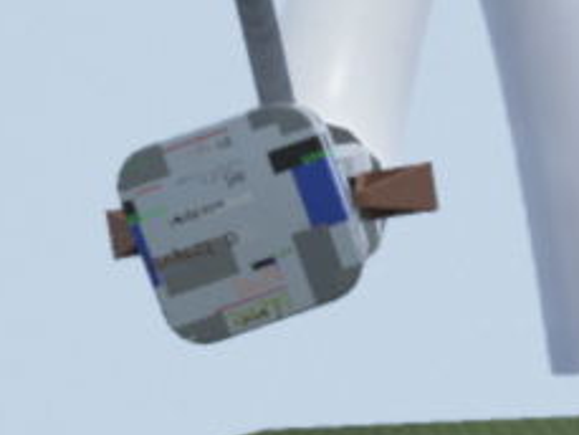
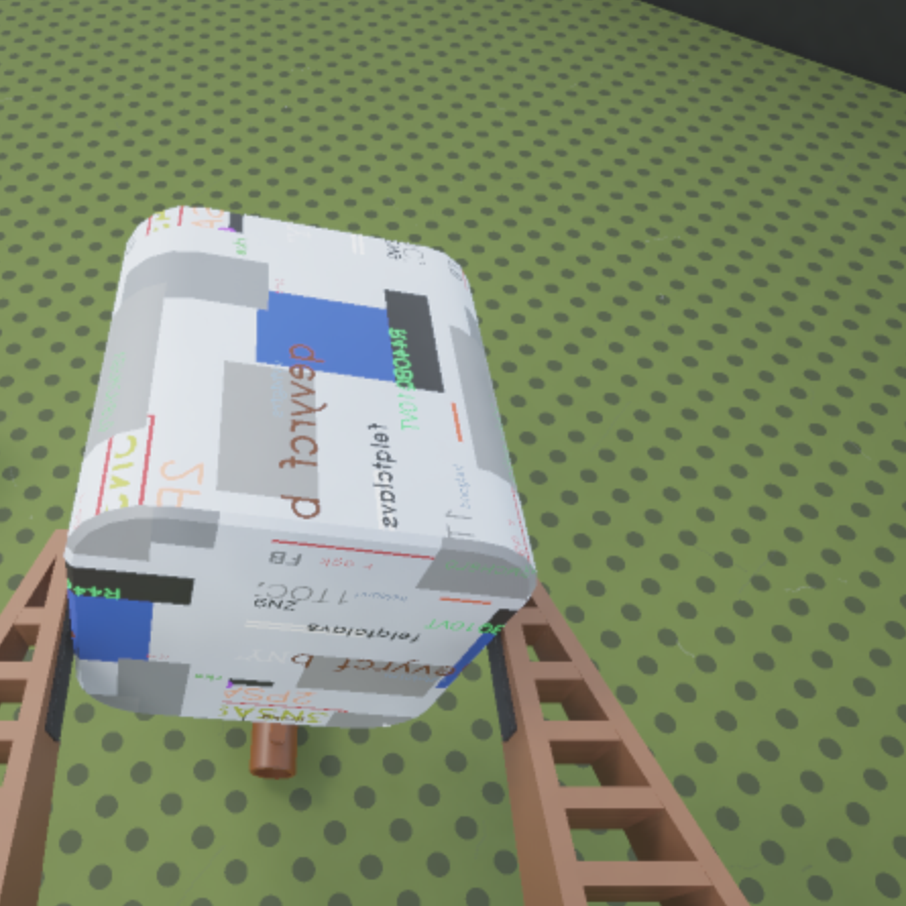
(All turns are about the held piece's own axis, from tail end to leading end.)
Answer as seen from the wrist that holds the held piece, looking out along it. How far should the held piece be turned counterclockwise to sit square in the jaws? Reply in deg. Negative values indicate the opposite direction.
11
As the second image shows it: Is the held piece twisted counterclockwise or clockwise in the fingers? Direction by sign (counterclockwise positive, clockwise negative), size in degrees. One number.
-11
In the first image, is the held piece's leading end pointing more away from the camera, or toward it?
Toward
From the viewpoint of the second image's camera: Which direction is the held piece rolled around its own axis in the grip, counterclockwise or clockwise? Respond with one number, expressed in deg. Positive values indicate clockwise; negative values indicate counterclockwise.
11
